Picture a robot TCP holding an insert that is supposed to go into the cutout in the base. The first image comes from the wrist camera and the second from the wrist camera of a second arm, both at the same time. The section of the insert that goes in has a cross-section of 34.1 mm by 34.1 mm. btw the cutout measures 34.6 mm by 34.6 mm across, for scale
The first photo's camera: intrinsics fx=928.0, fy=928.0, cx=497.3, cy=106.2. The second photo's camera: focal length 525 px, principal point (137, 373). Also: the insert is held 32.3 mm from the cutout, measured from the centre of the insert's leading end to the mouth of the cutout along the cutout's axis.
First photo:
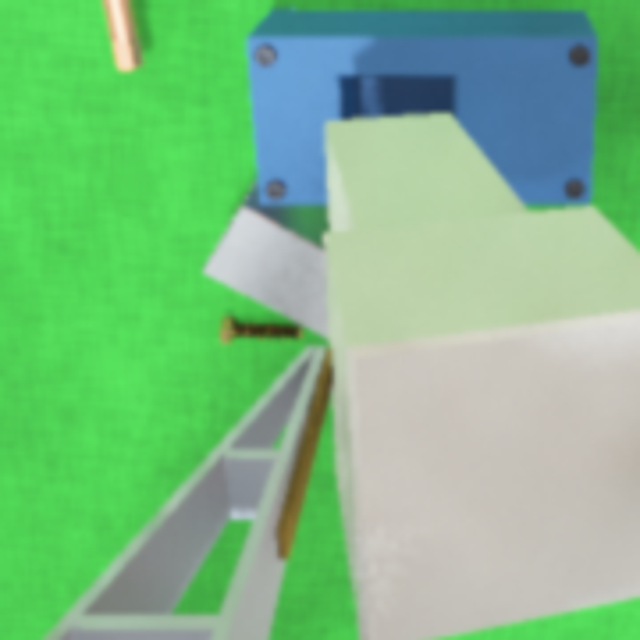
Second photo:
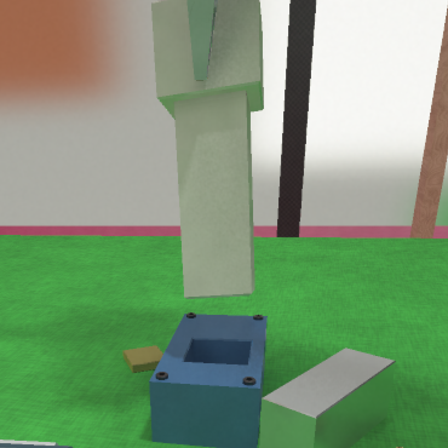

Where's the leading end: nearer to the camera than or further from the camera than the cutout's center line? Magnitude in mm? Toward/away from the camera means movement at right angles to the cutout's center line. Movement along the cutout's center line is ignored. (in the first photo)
Further, 1 mm
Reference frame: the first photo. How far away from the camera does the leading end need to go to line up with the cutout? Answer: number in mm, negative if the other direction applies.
-1
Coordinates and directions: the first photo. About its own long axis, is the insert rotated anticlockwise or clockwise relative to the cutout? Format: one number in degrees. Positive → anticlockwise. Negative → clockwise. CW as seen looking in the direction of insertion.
0
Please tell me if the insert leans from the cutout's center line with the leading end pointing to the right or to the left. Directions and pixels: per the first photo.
Left
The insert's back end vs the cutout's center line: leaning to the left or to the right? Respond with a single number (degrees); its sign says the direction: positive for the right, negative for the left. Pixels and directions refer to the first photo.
12
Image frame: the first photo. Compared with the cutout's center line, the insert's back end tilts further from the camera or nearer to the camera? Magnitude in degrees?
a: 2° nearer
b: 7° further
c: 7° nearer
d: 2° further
c
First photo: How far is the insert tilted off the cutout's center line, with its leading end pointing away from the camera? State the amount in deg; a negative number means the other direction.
7
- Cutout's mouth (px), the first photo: (398, 131)
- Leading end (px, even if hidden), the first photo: (389, 175)
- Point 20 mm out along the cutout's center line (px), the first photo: (393, 155)
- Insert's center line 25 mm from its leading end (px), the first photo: (403, 206)
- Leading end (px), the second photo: (221, 295)
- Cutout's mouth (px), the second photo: (218, 350)
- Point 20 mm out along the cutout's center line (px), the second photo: (219, 316)
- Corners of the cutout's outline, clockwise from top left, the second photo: (193, 338), (251, 340), (247, 364), (183, 361)
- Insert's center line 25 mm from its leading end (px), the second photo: (219, 247)
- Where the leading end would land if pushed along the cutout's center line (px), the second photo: (220, 350)
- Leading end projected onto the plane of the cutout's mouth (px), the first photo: (398, 134)
